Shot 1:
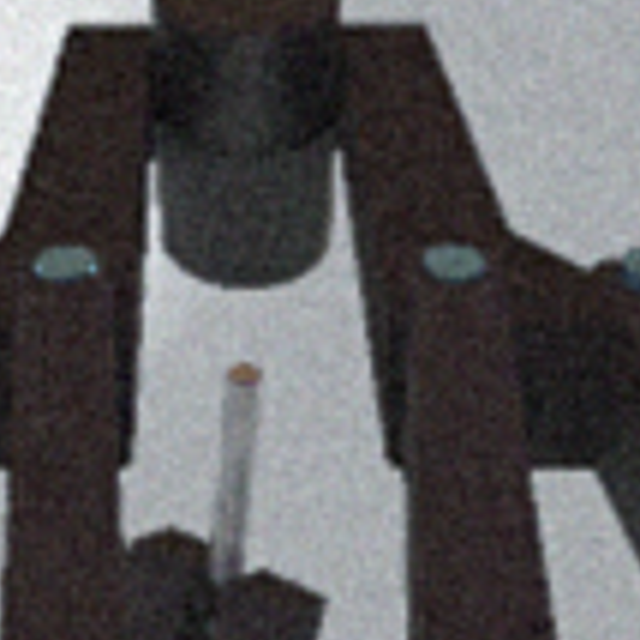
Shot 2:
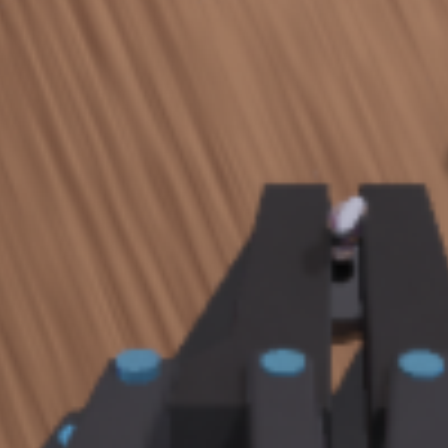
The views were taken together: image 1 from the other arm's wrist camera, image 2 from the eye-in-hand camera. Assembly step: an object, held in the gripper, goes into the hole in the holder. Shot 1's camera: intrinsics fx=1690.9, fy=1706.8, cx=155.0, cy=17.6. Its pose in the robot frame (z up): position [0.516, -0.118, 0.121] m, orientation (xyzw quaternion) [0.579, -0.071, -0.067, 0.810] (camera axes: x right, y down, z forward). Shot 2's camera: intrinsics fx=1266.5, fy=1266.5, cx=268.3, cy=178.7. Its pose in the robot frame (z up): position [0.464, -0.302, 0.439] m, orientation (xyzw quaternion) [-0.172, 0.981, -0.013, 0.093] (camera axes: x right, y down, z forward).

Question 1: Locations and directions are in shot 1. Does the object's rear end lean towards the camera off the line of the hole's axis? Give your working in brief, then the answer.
Leading end at (244, 372)
30 mm back along its center line: (226, 567)
If it were straight, that would be at (243, 543)
The difference has a component of 26.0 px towards the camera
At about 6.36 px/mm, that's 26.0 / 6.36 = 4.1 mm
Its rear end leans asin(4.1 / 30) = 8° that way, so its leading end points away from the camera
Final answer: yes
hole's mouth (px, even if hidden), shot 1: (245, 233)
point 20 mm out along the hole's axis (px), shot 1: (244, 365)
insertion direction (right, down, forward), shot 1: [-0.03, -0.84, -0.54]
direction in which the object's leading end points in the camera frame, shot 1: [0.06, -0.90, -0.42]
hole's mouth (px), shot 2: (339, 268)
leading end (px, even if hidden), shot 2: (340, 245)
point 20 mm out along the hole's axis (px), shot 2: (340, 245)
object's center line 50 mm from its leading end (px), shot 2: (346, 225)
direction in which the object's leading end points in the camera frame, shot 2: [0.04, 0.11, 0.99]
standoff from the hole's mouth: 20.9 mm
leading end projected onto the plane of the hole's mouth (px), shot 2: (338, 269)
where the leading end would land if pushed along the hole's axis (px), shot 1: (245, 235)
